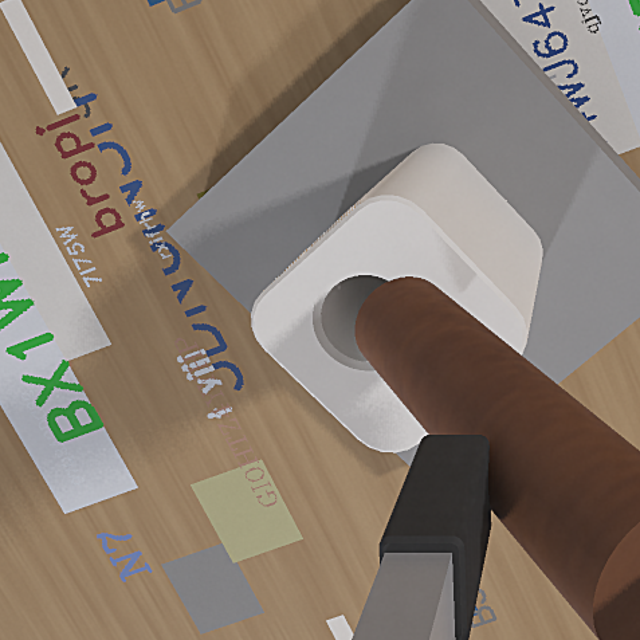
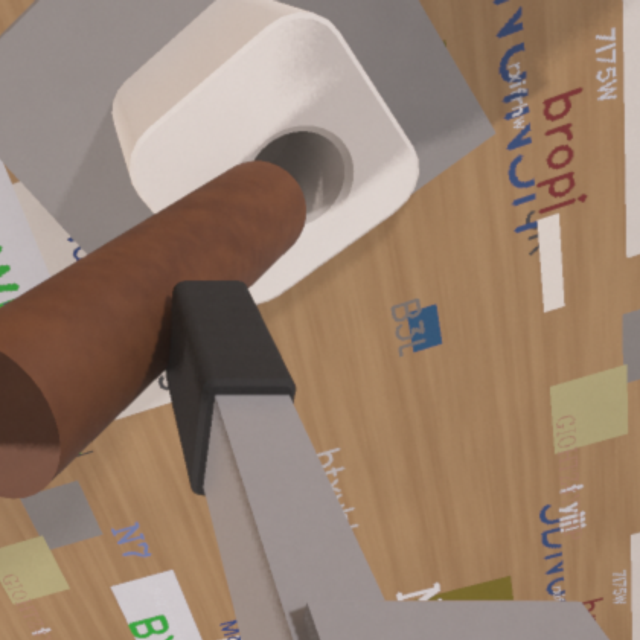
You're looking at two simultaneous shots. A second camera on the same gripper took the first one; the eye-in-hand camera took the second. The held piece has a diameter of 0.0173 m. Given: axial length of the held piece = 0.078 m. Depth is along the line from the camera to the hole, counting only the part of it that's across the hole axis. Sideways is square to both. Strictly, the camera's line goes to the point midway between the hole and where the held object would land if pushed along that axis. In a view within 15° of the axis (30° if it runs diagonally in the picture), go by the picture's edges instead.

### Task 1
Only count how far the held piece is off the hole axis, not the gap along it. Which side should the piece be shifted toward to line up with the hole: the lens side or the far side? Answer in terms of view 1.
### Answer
the far side

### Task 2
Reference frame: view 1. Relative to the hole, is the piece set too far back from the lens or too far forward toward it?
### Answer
Too far forward toward the lens, 7.0 mm.

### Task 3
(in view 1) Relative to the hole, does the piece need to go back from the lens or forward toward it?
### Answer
Back from the lens, 7.0 mm.

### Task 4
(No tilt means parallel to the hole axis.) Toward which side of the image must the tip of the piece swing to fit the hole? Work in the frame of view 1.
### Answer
Right

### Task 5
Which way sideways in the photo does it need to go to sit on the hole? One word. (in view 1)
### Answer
left
